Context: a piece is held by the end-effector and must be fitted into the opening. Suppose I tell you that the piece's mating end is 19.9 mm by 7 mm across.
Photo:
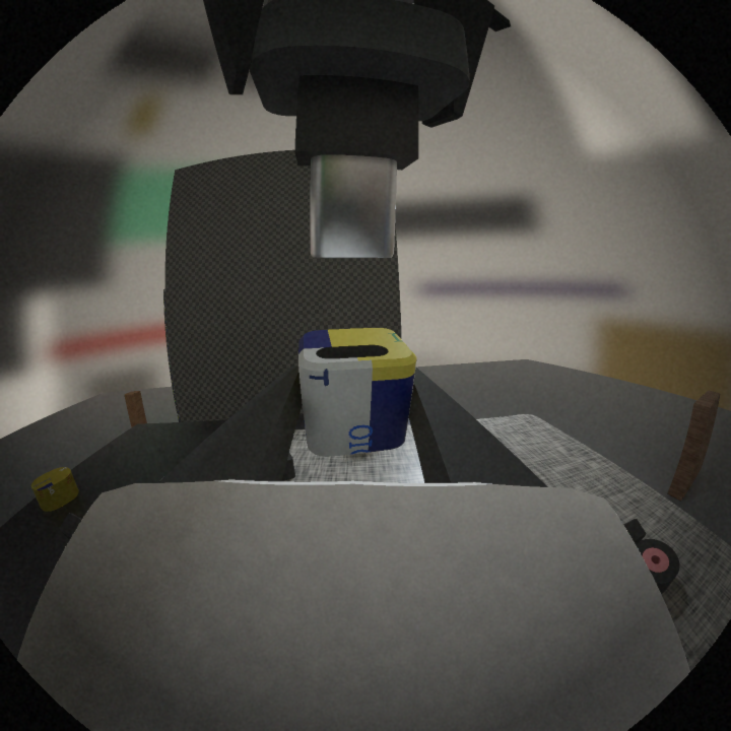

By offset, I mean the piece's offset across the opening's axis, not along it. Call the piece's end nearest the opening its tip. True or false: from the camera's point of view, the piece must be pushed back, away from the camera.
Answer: True
